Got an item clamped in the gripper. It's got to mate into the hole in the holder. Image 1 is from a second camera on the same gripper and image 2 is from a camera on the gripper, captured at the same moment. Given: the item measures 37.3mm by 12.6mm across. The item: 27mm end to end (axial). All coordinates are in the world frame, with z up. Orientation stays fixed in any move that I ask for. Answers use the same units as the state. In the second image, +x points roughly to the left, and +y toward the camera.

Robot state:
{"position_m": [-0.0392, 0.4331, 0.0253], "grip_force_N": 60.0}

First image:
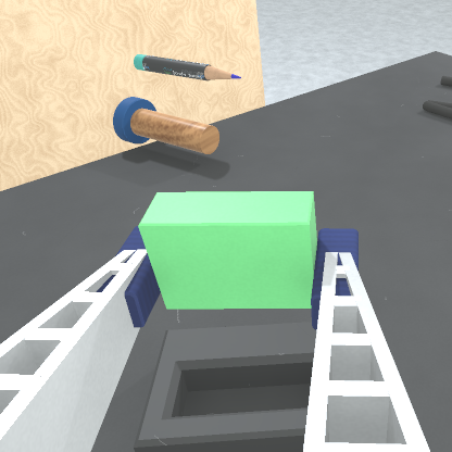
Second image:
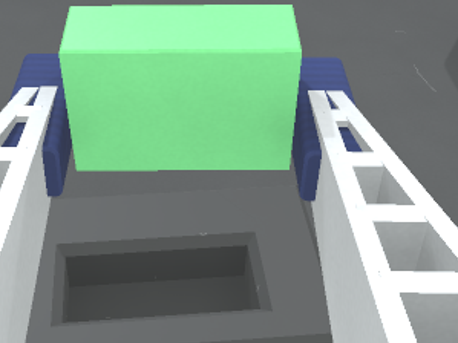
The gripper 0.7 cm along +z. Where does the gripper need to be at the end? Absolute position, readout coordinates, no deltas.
[-0.0392, 0.4331, 0.0323]
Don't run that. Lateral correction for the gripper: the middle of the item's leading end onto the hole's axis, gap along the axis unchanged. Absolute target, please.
[-0.0348, 0.4328, 0.0253]
